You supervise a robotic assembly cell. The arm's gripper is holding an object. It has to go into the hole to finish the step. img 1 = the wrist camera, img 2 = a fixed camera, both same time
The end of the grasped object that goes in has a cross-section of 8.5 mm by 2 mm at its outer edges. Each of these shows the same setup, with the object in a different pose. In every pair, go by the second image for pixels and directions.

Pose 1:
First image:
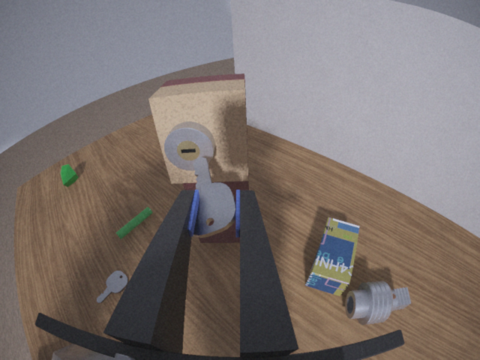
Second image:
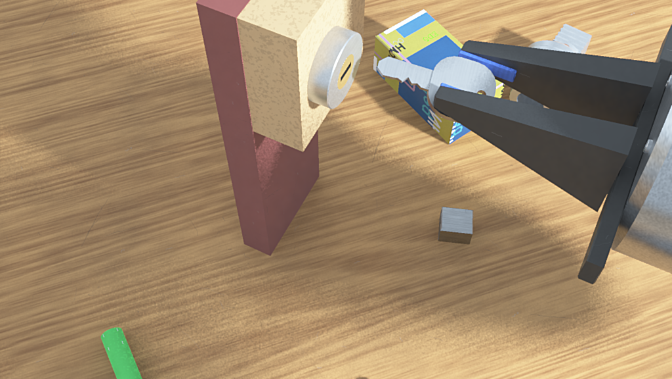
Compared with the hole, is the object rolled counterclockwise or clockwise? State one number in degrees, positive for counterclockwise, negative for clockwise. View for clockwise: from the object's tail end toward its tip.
15

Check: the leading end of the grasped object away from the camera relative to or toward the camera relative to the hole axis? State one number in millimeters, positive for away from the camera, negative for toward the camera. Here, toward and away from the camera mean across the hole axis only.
5.1

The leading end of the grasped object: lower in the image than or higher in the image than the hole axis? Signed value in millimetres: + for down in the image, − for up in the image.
-6.9

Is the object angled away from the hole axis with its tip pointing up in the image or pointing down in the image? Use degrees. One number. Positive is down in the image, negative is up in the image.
4
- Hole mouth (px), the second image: x=345, y=71
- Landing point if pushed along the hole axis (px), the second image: x=355, y=56
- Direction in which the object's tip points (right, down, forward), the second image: [-0.96, -0.28, -0.04]
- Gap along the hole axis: 9.9 mm

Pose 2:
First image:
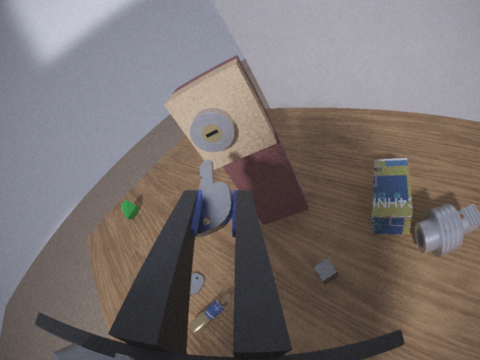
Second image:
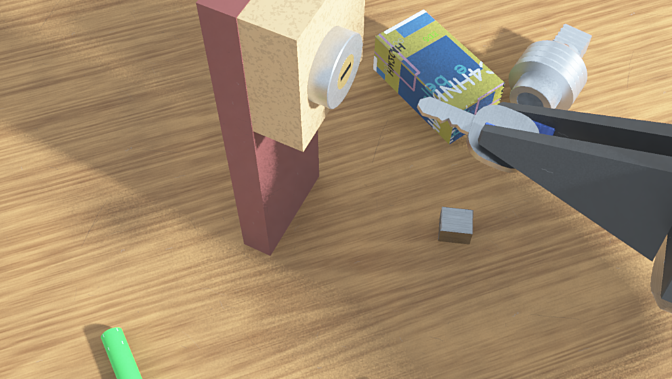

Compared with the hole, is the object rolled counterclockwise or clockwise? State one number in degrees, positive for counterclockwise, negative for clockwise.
2

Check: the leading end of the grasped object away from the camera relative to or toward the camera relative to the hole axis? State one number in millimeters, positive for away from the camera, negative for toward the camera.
0.2

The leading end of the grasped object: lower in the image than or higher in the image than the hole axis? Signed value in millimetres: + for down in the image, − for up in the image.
1.3

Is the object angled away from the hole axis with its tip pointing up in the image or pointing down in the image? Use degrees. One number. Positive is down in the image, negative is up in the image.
-1
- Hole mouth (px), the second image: x=345, y=71
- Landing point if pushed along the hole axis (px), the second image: x=344, y=75
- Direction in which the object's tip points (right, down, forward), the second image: [-0.92, -0.39, 0.08]
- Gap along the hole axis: 31.6 mm

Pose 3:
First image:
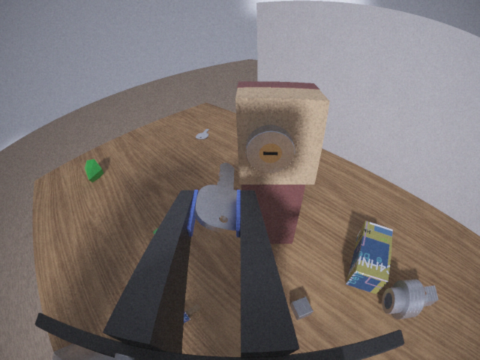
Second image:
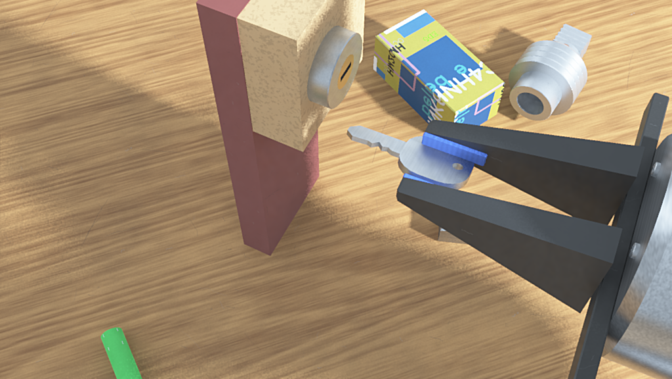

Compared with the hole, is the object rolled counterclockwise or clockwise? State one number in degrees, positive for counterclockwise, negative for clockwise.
-21

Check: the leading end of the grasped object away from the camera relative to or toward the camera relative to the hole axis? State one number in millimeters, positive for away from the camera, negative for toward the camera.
-16.7

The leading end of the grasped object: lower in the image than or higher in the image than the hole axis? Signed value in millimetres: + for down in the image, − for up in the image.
20.3

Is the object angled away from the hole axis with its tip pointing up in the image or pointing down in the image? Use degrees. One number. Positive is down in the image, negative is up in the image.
2
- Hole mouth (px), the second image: x=345, y=71
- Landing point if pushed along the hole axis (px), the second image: x=314, y=117
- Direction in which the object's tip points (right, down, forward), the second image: [-0.91, -0.35, 0.21]
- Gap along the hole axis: 13.9 mm
